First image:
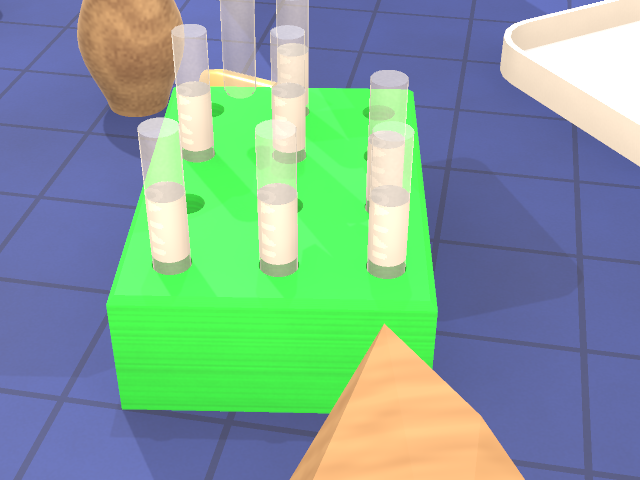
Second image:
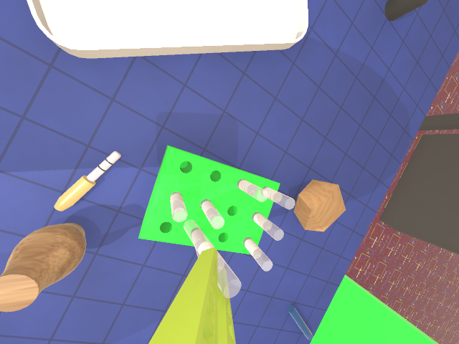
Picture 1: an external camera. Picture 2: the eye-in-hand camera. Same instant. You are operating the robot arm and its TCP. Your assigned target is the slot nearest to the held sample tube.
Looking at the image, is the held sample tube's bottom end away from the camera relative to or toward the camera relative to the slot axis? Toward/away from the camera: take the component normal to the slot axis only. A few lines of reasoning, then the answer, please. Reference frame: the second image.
The second image: tip at (189, 224), slot at (166, 227)
The first image: tip at (240, 89), slot at (208, 110)
Let g be the gap along the axis, d the offset away from the second image's camera, and s the offset to the right in the second image
s ≈ 16.6 mm
In the second image it looks 0.1 mm out along the axis: 0.43 g + 0.9 d - 0.11 s = 0.1
In the first image it looks 5.0 mm out along the axis: 0.88 g - 0.14 d - 0.45 s = 5.0
Solving: g = 13.5 mm, d = -4.3 mm
Answer: Toward
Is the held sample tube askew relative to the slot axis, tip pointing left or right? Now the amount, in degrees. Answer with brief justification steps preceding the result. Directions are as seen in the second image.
Tip at (189, 224)
50 mm back along its center line: (218, 267)
If it were straight, that would be at (202, 269)
The difference has a component of 15.9 px right
At about 2.09 px/mm, that's 15.9 / 2.09 = 7.6 mm
Its back end leans asin(7.6 / 50) = 9° that way, so its tip points left
Answer: Left, 9°
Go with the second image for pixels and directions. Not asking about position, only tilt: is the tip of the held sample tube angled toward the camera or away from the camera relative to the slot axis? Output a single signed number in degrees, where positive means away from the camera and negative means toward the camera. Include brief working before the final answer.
Tip at (189, 224)
50 mm back along its center line: (218, 267)
If it were straight, that would be at (202, 269)
The difference has a component of 4.1 px away from the camera
At about 1.79 px/mm, that's 4.1 / 1.79 = 2.3 mm
Its back end leans asin(2.3 / 50) = 3° that way, so its tip points toward the camera
Answer: -3
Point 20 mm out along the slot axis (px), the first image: (204, 46)
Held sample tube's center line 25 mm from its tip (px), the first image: (237, 9)
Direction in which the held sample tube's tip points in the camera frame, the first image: [-0.03, 0.71, 0.70]
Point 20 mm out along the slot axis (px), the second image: (166, 240)
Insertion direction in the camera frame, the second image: [-0.33, -0.16, 0.93]
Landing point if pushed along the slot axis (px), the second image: (187, 217)
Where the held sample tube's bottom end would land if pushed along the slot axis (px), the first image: (242, 133)
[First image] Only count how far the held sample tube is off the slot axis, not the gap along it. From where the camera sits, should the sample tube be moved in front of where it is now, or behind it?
behind
